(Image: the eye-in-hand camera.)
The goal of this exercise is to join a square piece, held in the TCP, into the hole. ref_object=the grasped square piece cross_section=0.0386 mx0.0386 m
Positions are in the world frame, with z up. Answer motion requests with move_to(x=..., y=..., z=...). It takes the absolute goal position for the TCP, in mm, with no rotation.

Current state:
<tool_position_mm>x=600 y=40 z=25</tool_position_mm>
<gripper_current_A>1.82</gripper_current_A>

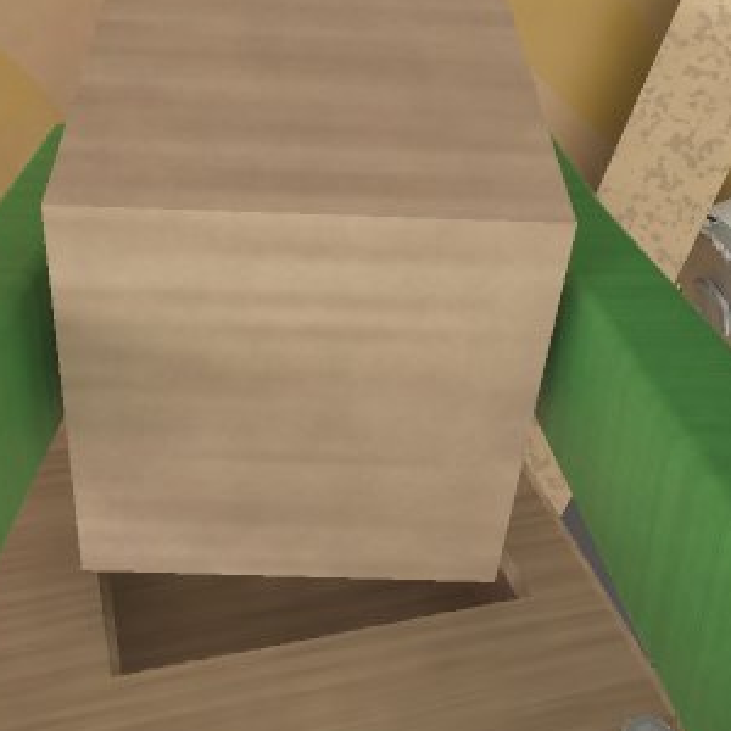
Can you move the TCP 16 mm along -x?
move_to(x=584, y=40, z=25)
